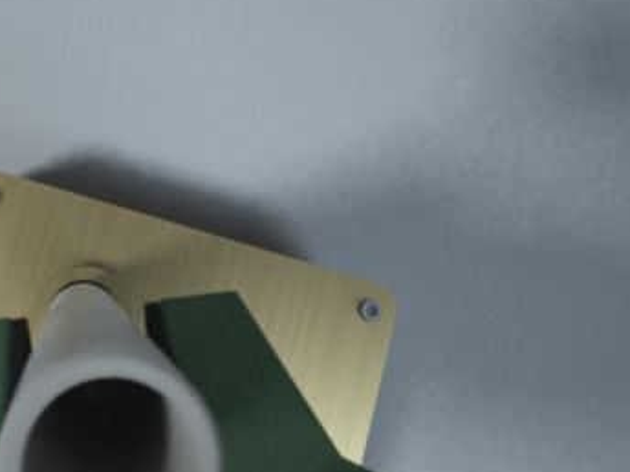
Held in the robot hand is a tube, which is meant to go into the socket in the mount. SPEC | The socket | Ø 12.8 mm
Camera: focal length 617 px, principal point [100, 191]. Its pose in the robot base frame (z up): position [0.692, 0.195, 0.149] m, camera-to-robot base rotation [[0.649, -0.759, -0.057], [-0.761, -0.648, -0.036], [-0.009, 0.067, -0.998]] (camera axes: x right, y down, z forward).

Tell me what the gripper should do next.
It's lined up and straight, so slide it straight in.

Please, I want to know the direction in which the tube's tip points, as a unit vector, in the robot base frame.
[-0.16, -0.07, -0.98]

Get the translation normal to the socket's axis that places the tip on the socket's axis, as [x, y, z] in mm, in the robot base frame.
[0.2, -0.1, 0.0]
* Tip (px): [83, 319]
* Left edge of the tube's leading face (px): [47, 319]
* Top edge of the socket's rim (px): [84, 279]
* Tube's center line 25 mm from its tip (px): [86, 339]
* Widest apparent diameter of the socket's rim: 70 px
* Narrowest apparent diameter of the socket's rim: 69 px
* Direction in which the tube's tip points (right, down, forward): [-0.05, 0.10, 0.99]

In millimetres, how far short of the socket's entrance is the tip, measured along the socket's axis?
Can't tell exactly from nearly end-on: roughly 3 to 15 mm. A side view would help.
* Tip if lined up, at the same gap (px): [84, 318]
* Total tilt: 0°
